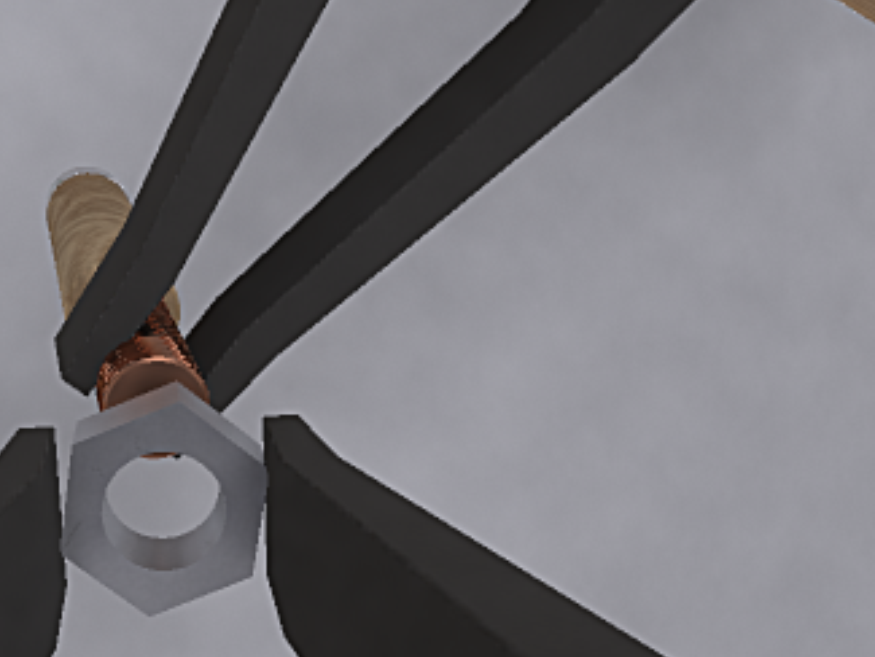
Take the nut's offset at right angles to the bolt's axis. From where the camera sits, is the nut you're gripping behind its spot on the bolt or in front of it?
Behind
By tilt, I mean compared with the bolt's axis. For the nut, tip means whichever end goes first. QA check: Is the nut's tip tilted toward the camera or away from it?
The tip is tilted 8° away from the camera.
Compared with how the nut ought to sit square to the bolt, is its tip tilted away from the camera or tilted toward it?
Away from the camera
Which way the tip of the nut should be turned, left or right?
It should be turned to the left.
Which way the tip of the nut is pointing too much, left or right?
It points too much to the right.
